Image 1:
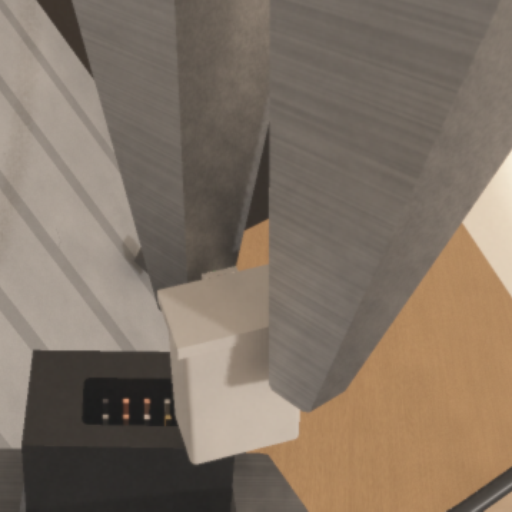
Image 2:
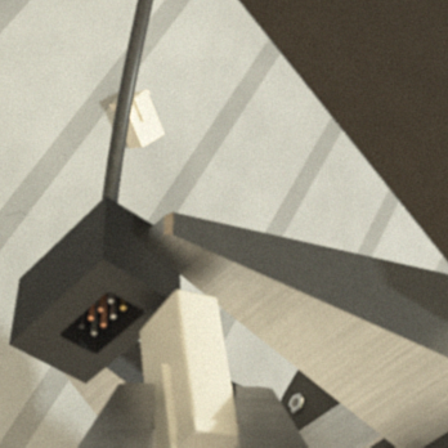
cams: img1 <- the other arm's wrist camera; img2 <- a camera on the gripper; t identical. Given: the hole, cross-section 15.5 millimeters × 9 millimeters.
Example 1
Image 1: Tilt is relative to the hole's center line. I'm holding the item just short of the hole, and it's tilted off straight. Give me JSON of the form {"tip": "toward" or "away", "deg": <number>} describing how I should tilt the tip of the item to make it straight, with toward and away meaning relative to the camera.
{"tip": "toward", "deg": 10}

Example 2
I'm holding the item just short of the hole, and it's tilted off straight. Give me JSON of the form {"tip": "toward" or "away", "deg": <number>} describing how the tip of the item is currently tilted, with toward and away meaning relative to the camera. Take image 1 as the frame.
{"tip": "away", "deg": 10}

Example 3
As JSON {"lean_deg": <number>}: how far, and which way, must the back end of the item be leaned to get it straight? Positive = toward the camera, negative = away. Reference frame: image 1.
{"lean_deg": -10}

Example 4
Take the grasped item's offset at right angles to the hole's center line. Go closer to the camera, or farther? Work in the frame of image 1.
Farther.

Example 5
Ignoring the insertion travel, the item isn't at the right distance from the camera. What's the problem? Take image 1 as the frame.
It's too close to the camera.

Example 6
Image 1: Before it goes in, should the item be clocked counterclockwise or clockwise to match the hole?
clockwise

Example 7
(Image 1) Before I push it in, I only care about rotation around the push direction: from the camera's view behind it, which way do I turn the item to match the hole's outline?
Clockwise

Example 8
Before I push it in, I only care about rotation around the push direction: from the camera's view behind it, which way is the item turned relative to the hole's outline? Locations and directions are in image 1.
Counterclockwise

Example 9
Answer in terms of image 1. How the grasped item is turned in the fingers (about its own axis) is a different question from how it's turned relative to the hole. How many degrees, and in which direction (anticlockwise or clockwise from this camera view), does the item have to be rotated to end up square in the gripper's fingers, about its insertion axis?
28°, anticlockwise

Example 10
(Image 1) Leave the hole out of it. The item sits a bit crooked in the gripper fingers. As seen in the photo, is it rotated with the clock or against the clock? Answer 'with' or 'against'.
with

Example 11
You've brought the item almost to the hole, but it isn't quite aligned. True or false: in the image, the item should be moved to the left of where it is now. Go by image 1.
True

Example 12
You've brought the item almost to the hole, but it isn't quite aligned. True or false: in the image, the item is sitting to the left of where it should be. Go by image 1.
False

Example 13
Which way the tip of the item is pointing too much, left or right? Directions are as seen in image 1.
It points too much to the right.

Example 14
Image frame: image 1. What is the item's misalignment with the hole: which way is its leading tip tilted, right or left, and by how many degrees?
Right, 4 degrees

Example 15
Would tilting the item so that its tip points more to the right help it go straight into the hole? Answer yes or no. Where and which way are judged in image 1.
no
